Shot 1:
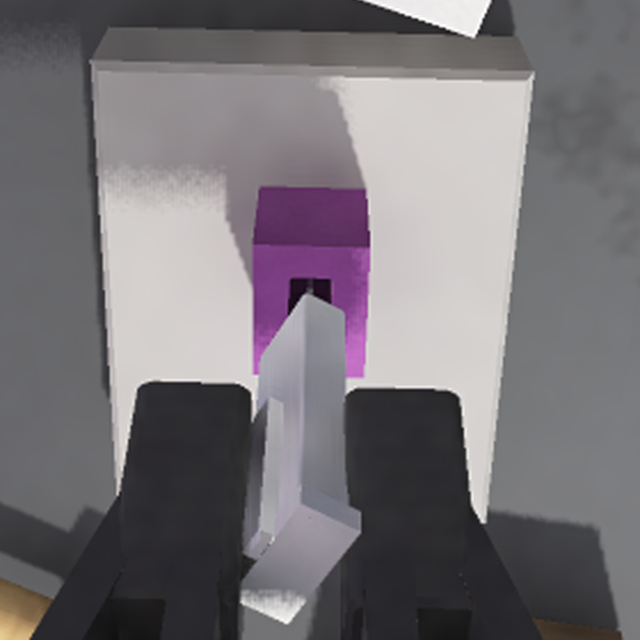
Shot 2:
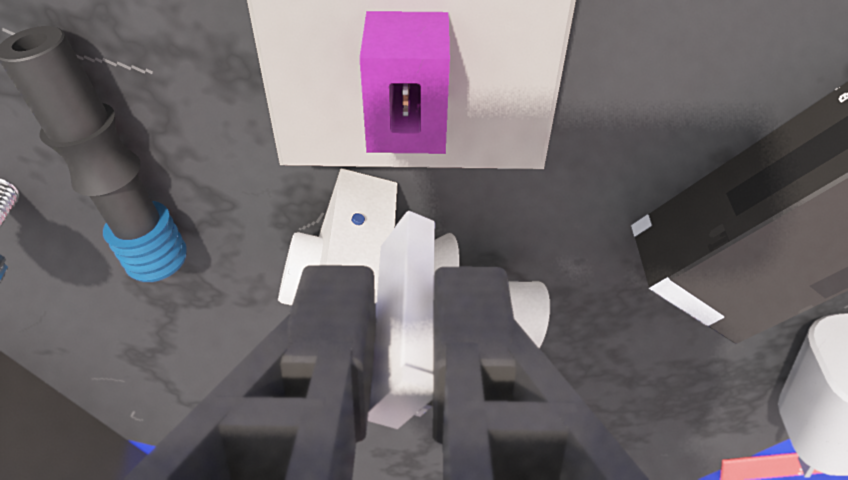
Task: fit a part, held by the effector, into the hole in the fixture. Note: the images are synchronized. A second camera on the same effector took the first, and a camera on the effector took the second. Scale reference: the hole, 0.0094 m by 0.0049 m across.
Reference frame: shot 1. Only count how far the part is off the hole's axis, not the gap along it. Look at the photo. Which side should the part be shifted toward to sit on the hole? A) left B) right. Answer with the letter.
B
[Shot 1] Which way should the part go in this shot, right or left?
It should go right.
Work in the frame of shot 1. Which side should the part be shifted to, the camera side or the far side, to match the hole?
The far side, 10 mm.
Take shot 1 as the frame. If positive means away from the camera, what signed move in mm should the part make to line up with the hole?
+10 mm
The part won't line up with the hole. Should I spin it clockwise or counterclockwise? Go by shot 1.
Spin it 29° counterclockwise.
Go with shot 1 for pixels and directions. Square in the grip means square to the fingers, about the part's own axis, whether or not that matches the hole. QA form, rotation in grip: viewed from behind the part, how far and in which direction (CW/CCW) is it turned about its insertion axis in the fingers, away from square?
29° CW
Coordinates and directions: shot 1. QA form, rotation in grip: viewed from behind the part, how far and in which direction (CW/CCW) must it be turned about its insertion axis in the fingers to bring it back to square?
29° CCW
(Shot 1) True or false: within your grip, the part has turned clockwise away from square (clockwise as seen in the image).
True
